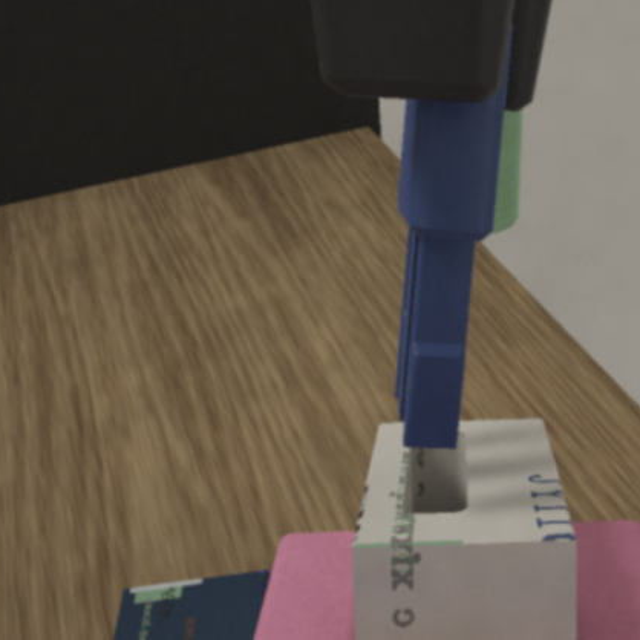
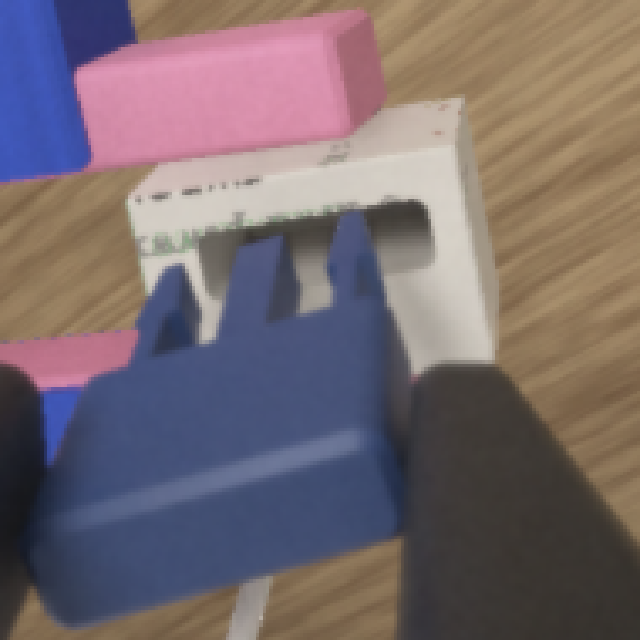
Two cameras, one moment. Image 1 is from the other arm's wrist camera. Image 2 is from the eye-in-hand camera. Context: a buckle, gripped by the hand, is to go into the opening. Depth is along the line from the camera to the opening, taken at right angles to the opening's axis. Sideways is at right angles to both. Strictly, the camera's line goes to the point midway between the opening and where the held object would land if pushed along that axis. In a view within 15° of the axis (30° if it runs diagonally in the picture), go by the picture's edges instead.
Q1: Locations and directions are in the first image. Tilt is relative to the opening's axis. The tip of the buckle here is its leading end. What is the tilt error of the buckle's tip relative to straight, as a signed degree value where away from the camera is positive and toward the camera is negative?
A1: -3°
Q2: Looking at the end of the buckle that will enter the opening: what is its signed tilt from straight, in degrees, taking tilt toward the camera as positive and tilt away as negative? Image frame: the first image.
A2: 3°
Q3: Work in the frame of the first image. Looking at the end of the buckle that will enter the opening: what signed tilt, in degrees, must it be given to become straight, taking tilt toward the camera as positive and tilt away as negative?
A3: -3°
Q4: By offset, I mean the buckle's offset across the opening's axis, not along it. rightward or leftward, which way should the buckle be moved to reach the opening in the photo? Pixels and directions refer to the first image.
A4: rightward
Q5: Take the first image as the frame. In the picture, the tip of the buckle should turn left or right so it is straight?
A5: right
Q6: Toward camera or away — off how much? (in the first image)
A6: 3.0 mm toward the camera.
